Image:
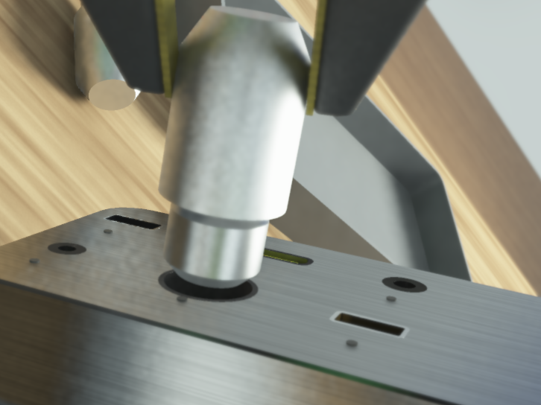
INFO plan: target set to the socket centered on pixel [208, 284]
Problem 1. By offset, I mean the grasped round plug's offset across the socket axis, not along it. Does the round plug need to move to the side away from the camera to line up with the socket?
Yes
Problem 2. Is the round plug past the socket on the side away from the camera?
No
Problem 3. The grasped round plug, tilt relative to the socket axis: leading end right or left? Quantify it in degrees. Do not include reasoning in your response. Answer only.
Left, 3°
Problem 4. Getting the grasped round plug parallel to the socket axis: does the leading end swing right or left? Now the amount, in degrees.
Right, 3°
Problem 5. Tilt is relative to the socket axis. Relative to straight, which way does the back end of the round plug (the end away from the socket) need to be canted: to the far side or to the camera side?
Far side
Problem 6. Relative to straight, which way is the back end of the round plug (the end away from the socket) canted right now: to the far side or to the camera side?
Camera side
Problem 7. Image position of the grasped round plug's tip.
(209, 273)
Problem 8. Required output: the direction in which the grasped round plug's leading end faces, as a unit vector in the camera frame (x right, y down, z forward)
[-0.16, 0.95, 0.25]
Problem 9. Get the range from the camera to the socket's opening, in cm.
18.4 cm
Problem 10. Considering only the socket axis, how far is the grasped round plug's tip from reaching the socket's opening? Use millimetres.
8.5 mm
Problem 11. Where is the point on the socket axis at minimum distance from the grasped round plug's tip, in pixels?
(212, 242)
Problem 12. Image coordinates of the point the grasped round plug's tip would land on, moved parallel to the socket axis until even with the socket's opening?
(204, 319)
